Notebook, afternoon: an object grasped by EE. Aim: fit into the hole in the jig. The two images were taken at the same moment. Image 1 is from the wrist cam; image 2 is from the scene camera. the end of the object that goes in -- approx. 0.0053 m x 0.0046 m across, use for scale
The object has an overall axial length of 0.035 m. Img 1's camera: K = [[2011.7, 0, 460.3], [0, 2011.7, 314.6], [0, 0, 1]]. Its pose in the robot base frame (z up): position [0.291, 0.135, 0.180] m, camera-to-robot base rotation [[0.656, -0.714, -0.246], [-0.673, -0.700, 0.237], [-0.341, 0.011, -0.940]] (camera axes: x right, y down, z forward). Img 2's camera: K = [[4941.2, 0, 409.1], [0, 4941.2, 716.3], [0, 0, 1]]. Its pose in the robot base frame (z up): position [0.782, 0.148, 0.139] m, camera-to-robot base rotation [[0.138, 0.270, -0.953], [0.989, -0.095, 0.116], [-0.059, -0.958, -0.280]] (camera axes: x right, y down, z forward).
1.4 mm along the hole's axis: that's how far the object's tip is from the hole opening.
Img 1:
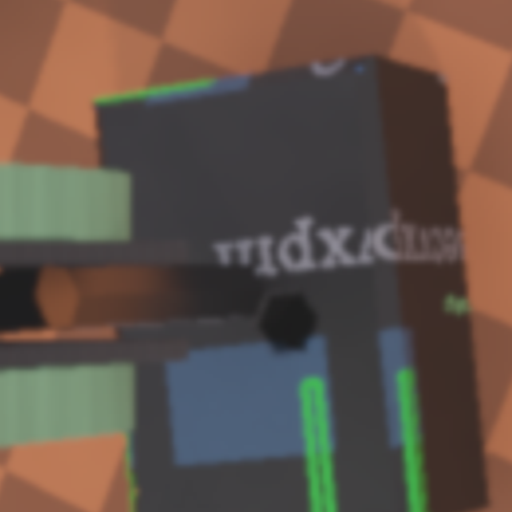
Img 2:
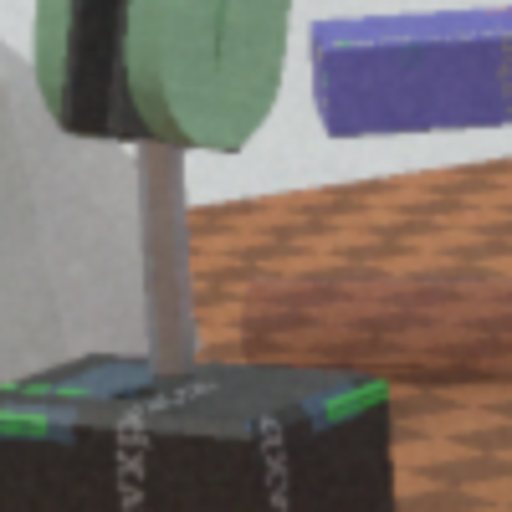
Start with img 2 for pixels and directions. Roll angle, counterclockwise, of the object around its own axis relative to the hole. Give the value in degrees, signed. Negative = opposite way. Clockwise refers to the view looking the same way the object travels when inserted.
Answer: 0
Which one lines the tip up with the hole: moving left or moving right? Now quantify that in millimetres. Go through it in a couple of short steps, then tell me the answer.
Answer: Tip at (173, 376), hole at (135, 392)
Gap along the axis ≈ 1.4 mm
Pushed straight in, it lands at (174, 388)
Its miss has a component of 38.8 px right
Scale that way ≈ 8.87 px/mm
Offset = 38.8 / 8.87 = 4.4 mm
Final answer: left, 4.4 mm
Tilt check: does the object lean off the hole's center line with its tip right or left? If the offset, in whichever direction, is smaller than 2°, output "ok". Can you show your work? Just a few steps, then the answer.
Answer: Tip at (173, 376)
20 mm back along its center line: (162, 199)
If it were straight, that would be at (160, 201)
The difference has a component of 2.5 px right
At about 8.95 px/mm, that's 2.5 / 8.95 = 0.3 mm
Its rear end leans asin(0.3 / 20) = 1° that way, so its tip points left
Final answer: ok
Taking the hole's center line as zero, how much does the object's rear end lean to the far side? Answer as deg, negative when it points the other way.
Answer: 3
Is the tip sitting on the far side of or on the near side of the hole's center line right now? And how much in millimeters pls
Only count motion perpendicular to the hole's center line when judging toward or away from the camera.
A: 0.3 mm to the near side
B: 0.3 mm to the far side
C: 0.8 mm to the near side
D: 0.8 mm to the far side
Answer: D
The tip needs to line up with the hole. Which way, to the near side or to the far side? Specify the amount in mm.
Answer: near side, 0.8 mm
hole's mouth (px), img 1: (285, 322)
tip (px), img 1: (241, 291)
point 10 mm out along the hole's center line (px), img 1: (234, 324)
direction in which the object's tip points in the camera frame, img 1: [0.38, -0.03, 0.92]
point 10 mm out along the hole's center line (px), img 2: (128, 305)
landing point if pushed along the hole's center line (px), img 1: (248, 291)
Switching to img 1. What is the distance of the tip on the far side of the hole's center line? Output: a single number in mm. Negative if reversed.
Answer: 3.5
